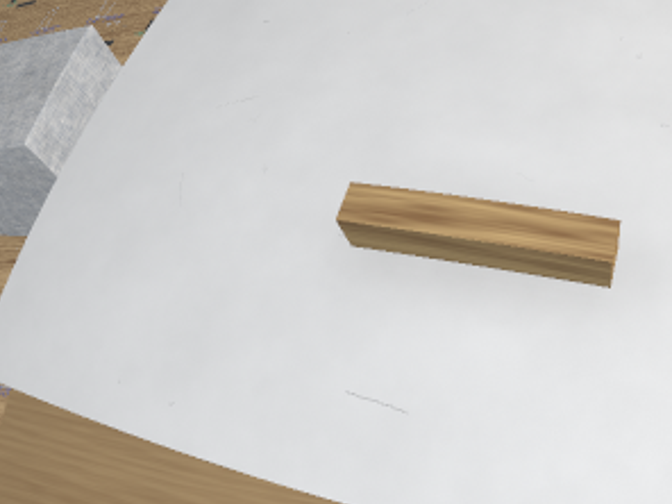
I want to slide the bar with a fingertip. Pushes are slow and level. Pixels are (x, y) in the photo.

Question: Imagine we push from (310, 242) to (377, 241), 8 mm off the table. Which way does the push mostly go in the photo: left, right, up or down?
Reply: right

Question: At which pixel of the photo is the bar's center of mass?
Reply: (476, 232)

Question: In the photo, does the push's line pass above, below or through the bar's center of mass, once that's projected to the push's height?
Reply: Through it

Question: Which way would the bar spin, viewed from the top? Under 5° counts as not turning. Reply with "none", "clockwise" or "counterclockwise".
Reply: none
